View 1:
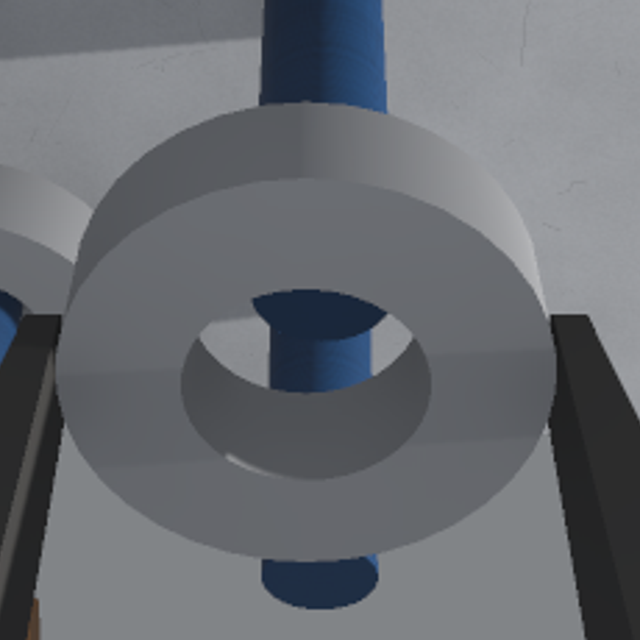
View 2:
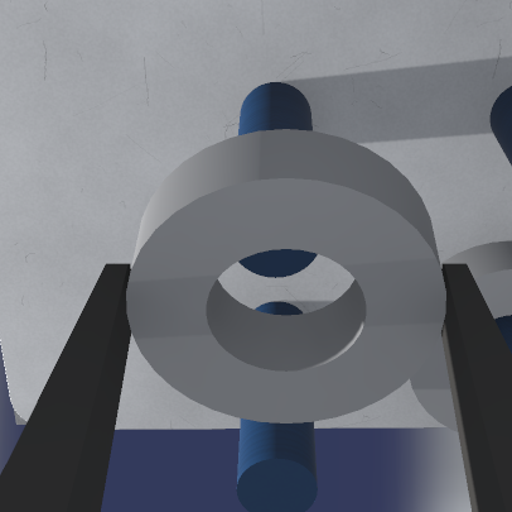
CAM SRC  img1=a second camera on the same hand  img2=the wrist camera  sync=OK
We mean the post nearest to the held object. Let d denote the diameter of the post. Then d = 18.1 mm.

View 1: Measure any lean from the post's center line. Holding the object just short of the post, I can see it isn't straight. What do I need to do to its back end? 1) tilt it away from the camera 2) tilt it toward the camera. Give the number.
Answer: 1

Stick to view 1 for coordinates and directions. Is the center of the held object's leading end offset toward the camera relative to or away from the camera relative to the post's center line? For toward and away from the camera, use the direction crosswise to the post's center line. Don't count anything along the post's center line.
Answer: toward

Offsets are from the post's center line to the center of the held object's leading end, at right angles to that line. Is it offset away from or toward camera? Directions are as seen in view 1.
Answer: Toward
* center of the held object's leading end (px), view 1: (306,304)
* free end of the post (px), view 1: (322,292)
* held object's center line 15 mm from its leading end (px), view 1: (306,385)
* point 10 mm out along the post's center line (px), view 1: (322,352)
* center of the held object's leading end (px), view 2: (286,258)
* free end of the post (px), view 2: (275,236)
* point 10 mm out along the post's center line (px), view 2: (275,261)
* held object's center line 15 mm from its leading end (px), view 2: (286,310)
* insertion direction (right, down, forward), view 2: [-0.01, -0.48, 0.88]
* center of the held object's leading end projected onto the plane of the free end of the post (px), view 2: (286,247)
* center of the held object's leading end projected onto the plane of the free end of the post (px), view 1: (306,278)

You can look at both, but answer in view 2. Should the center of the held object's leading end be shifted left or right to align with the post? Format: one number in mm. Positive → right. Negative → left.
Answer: -2.0
